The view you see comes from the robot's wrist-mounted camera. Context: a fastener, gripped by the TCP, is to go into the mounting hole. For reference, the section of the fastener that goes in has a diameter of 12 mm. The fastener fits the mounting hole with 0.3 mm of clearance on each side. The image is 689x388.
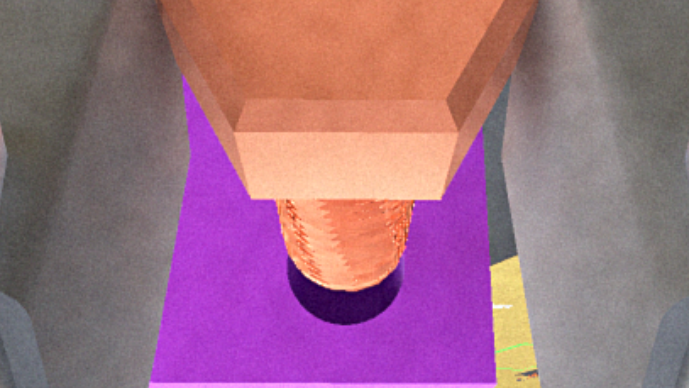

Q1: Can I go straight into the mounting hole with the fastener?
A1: Yes. It's lined up and straight, so slide it straight in.
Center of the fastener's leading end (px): (345, 229)
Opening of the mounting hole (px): (345, 265)
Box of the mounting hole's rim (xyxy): [287, 208, 404, 324]
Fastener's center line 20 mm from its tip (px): (346, 159)
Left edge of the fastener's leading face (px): (284, 229)
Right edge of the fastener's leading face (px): (406, 229)
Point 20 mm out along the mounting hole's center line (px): (345, 210)
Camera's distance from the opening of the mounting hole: 11.6 cm
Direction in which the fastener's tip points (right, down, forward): [0.00, 0.44, 0.90]
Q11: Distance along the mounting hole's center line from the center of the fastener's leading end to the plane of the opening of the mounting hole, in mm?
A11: Hard to tell from nearly end-on: probably 11 to 24 mm. A look from the side would settle it.
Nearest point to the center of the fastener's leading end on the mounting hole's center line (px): (345, 230)
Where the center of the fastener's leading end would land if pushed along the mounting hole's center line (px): (345, 264)
